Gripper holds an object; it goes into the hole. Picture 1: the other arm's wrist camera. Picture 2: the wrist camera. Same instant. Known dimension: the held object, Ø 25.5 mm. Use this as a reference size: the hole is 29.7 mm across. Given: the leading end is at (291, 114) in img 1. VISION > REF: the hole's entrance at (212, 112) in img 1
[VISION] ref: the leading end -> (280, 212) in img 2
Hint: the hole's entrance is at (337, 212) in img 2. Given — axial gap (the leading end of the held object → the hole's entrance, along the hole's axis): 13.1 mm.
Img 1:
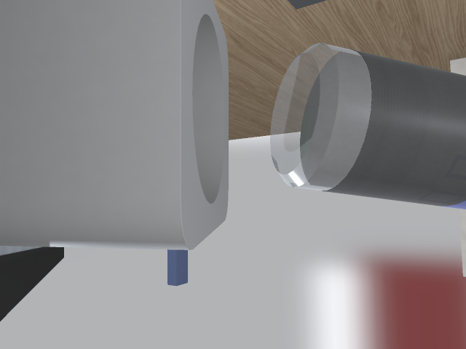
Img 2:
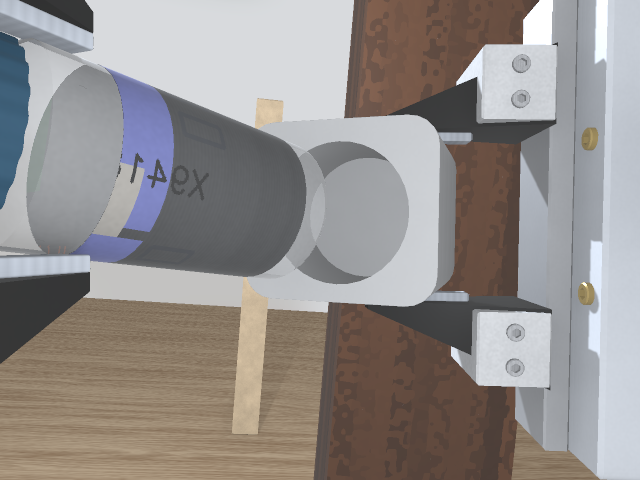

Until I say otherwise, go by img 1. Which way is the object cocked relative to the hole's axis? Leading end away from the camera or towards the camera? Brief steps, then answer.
If it were straight, the object would be seen about 92° from end-on
It's seen about 111° from end-on
Its rear end leans 111 - 92 = 19° away from the camera, so its leading end points towards the camera
=> Towards
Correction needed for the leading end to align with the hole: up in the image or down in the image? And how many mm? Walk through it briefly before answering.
Leading end at (291, 114), hole at (212, 112)
Gap along the axis ≈ 13.1 mm
Pushed straight in, it lands at (218, 116)
Its miss has a component of 3.6 px down in the image
Scale that way ≈ 5.87 px/mm
Offset = 3.6 / 5.87 = 0.6 mm
=> Up, 0.6 mm
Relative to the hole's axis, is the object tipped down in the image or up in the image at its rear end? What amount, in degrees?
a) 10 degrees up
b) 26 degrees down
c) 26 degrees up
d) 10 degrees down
d
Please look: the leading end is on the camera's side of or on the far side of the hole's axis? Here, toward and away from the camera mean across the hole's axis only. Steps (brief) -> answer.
Img 1: leading end at (291, 114), hole at (212, 112)
Img 2: leading end at (280, 212), hole at (337, 212)
Let g be the gap along the axis, d the offset away from img 1's camera, and s the offset downward in img 1
s ≈ 0.6 mm
In img 1 it looks 14.1 mm out along the axis: 0.99 g + 0.16 d = 14.1
In img 2 it looks 10.7 mm out along the axis: 0.3 g + 0.91 d + 0.28 s = 10.7
Solving: g = 13.1 mm, d = 7.3 mm
=> Far side
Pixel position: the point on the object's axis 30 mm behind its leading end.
(433, 139)
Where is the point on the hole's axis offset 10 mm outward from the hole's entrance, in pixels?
(274, 111)
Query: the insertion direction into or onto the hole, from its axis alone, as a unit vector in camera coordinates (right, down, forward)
[-0.99, 0.00, 0.11]
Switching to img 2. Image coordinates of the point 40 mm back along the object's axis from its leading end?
(70, 159)
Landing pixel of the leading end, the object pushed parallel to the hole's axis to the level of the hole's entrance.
(305, 215)
